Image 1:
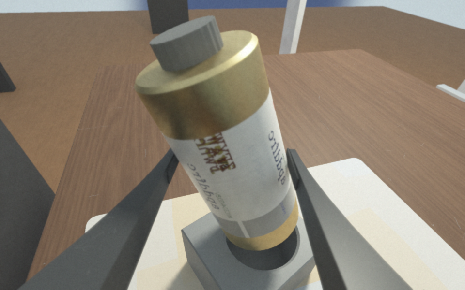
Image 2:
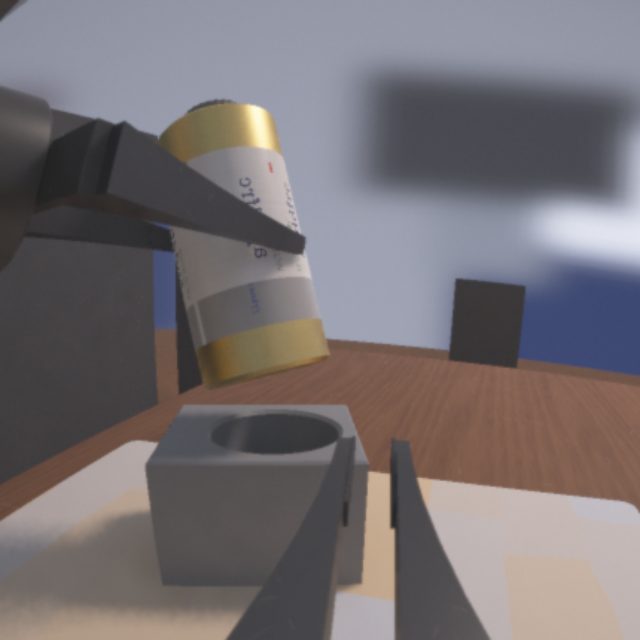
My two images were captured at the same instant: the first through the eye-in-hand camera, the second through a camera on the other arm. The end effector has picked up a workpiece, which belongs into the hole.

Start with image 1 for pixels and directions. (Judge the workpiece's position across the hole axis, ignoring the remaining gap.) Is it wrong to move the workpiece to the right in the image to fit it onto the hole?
No
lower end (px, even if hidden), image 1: (259, 214)
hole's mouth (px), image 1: (261, 231)
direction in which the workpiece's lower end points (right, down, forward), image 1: [0.31, 0.74, 0.60]
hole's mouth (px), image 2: (274, 429)
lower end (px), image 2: (268, 374)
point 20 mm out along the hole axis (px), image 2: (274, 389)
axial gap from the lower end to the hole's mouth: 26.6 mm
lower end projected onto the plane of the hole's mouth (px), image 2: (268, 427)
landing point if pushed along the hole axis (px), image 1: (255, 231)
